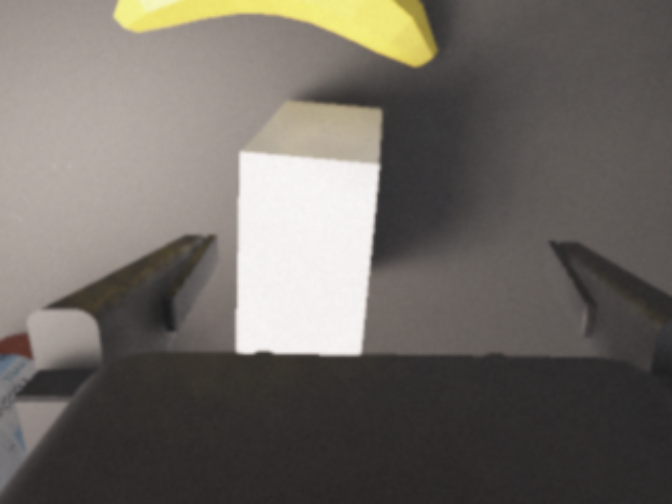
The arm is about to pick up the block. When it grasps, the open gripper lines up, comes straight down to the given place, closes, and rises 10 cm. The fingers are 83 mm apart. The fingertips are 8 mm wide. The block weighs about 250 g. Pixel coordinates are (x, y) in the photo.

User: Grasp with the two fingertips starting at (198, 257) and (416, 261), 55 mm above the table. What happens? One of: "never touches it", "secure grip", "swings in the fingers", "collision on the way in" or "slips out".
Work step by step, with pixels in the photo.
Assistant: Way in: clear.
The fingers overlap it by 15 mm from their tips.
Width at the pads: 45 mm
Once gripped, the pads press on it head-on.
Weight: about 250 g
Center of mass: (318, 226), 3 mm horizontally from the middle of where it's gripped
The pads can hold that.
Answer: secure grip
